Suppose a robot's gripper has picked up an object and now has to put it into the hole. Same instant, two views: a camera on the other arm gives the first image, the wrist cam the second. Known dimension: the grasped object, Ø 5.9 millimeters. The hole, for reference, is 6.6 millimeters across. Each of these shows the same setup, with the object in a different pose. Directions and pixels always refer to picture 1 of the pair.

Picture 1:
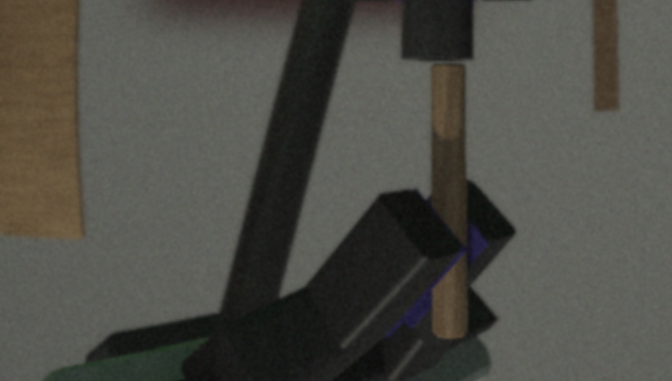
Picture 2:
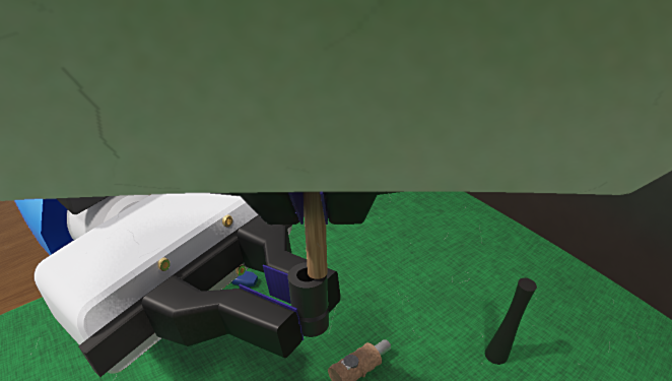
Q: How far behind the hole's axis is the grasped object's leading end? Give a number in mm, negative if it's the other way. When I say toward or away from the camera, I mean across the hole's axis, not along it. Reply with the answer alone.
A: 2.6
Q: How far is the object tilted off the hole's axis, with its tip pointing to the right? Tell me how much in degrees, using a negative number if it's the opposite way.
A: 0
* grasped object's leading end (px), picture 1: [448, 63]
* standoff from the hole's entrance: 0.5 mm

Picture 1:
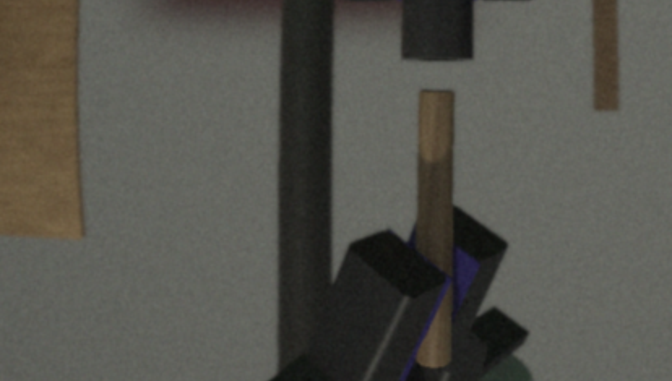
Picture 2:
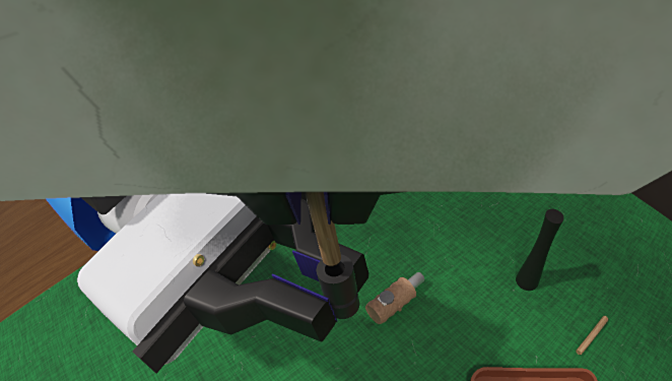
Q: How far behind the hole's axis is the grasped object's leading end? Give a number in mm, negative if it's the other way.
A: -0.2
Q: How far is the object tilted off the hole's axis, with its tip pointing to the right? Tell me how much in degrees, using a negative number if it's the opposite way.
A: 1
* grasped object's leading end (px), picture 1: [436, 89]
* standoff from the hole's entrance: 4.9 mm
